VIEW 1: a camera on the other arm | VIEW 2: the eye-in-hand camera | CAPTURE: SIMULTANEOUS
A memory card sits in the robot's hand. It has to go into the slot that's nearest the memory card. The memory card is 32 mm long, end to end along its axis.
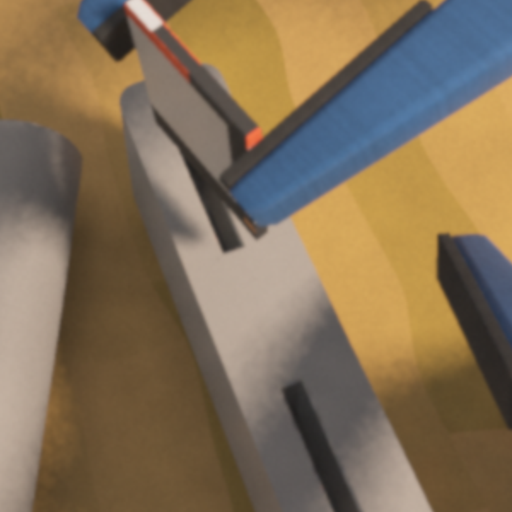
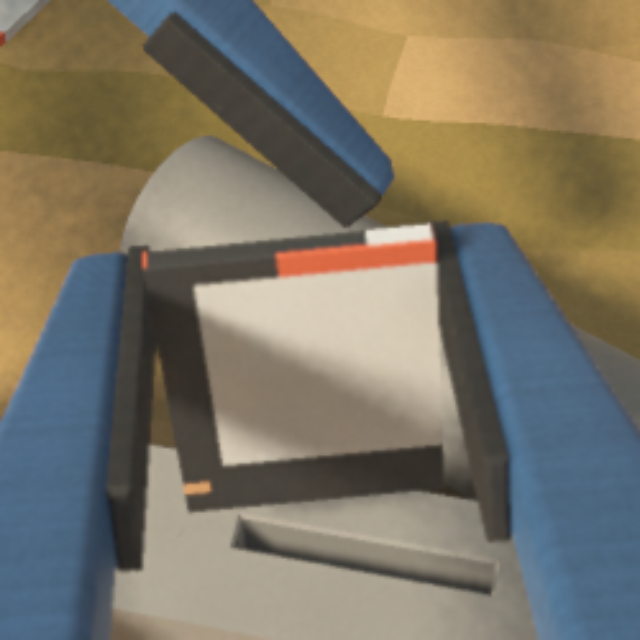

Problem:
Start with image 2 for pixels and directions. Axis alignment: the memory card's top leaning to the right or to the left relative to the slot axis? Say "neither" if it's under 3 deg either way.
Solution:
neither
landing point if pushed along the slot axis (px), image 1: (210, 204)
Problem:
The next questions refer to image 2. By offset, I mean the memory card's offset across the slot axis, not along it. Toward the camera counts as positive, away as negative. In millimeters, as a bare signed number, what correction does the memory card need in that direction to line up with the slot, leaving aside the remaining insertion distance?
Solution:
1
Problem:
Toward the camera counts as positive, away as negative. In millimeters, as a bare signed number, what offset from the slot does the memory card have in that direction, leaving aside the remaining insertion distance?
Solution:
-1
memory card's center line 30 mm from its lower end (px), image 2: (289, 262)
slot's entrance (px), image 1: (202, 179)
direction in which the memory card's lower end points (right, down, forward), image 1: [0.09, 0.49, 0.86]
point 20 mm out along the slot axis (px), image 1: (200, 109)
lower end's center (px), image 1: (210, 176)
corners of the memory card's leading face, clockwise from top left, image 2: (188, 495), (442, 471), (445, 490), (188, 514)
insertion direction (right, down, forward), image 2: [0.06, 0.76, 0.64]
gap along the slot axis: 9 mm
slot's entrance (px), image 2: (363, 553)
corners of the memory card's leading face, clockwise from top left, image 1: (155, 123), (167, 115), (268, 232), (256, 241)
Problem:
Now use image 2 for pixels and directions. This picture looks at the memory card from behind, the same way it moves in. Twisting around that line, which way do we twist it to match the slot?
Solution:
Clockwise.
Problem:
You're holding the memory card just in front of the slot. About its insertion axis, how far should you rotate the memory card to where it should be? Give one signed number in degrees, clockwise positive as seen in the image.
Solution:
+16°
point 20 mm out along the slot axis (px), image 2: (358, 434)
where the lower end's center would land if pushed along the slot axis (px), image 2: (319, 542)
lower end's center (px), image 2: (315, 492)
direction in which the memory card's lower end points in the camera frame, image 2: [0.09, 0.82, 0.56]
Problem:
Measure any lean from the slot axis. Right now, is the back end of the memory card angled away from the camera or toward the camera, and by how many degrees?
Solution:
Away from the camera, 6 degrees
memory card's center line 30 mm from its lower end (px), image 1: (191, 71)
